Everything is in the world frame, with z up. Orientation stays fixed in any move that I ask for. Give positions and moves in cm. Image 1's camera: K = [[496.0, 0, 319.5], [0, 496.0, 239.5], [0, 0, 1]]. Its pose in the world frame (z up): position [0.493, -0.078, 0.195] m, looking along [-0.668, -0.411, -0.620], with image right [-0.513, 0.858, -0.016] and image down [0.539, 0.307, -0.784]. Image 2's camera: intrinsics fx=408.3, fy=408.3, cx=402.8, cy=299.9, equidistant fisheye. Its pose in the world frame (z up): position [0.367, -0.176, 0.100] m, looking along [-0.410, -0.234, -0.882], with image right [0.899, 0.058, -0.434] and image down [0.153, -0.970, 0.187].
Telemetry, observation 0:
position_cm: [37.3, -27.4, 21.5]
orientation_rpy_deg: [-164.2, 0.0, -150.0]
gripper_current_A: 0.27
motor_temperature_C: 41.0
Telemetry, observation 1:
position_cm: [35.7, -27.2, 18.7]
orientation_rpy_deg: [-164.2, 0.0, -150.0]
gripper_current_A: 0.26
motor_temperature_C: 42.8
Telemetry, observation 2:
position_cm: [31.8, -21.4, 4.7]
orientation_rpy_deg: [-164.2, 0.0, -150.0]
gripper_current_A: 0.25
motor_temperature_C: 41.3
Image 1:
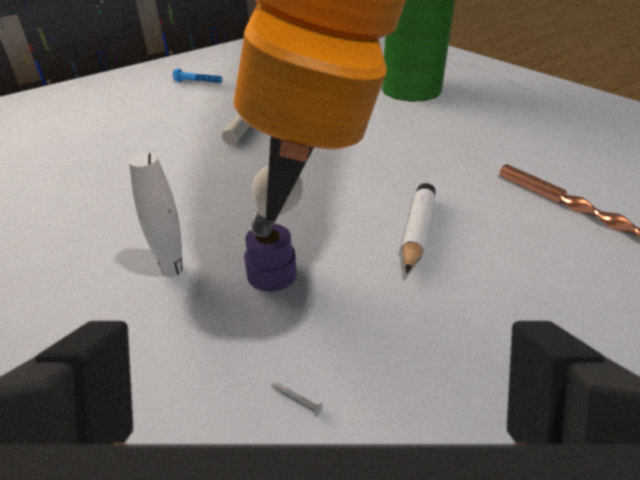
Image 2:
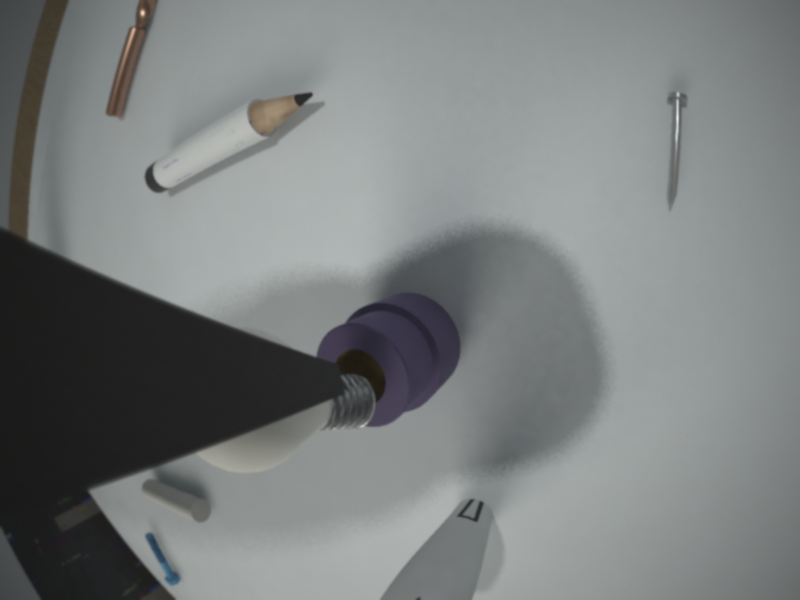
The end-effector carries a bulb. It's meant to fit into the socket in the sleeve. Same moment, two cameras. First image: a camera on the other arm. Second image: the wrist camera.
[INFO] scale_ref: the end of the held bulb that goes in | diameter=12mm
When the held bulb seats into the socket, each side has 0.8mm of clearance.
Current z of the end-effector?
4.7 cm

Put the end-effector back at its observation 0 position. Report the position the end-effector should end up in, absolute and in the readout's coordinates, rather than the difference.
[37.3, -27.4, 21.5]

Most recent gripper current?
0.25 A

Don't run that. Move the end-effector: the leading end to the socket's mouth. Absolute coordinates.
[31.6, -21.0, 4.3]
